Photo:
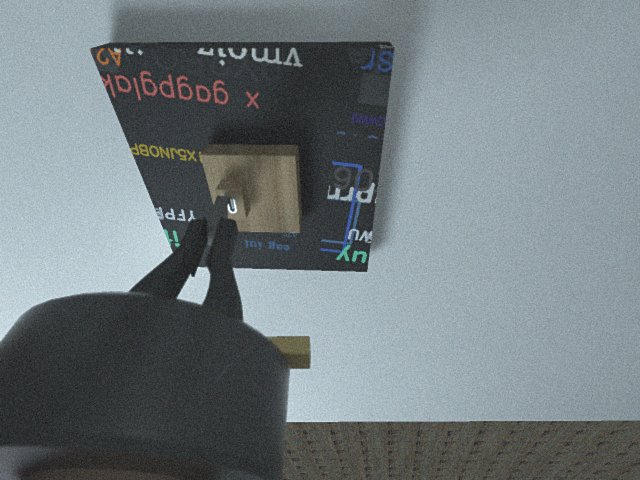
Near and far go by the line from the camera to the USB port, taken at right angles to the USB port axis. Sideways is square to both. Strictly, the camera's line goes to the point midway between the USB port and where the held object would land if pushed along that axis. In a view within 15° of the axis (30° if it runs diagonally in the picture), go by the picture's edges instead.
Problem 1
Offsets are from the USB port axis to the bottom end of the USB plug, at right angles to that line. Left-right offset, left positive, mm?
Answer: 3.9 mm
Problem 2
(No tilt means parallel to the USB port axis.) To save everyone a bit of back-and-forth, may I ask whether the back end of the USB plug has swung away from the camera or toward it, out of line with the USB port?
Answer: Away
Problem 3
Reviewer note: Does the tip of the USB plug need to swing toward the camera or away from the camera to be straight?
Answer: The tip needs to swing 3° away from the camera.
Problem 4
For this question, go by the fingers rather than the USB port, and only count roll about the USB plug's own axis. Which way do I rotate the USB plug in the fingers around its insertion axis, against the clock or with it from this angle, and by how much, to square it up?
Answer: Against the clock, 12°
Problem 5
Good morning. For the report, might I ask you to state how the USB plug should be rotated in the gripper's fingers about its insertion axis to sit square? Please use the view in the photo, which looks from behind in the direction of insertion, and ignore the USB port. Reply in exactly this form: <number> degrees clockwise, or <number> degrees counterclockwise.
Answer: 12 degrees counterclockwise
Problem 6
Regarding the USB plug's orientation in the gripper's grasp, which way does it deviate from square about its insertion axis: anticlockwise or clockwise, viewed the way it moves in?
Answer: Clockwise
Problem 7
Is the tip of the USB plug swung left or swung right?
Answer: It's swung left.
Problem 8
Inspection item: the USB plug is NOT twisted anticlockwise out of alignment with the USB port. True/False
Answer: True
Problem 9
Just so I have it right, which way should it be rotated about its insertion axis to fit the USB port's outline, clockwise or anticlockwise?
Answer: Anticlockwise
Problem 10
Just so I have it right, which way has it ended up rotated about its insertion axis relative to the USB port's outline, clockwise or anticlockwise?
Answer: Clockwise
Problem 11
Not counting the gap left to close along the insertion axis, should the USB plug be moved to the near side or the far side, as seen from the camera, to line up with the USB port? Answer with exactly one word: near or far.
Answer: far
